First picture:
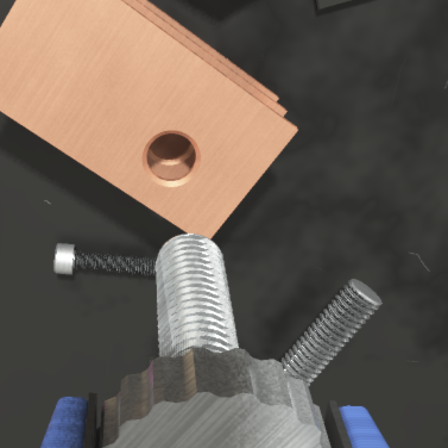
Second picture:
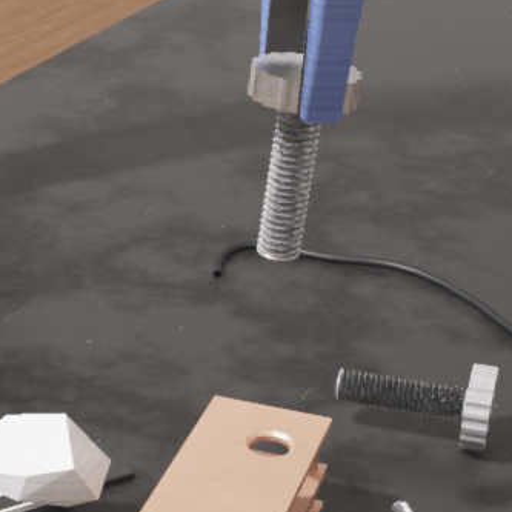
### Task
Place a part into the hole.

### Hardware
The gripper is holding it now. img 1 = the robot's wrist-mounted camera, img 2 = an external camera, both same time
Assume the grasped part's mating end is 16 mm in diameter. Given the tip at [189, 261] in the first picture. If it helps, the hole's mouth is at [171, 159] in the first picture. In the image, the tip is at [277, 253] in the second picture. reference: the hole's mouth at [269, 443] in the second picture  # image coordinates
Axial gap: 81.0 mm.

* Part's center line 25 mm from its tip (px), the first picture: [196, 323]
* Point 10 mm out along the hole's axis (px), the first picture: [172, 169]
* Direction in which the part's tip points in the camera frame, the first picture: [0.00, -0.54, 0.84]
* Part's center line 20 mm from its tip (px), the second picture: [285, 201]
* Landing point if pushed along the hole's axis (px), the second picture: [263, 442]
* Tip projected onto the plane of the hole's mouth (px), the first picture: [176, 152]

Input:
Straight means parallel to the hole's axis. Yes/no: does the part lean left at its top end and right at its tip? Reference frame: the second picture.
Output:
no

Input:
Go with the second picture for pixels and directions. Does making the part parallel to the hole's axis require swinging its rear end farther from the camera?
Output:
No

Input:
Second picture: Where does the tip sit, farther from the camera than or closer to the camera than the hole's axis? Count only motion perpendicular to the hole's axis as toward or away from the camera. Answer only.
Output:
Farther

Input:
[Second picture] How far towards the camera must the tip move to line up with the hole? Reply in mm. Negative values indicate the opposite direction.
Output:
+1
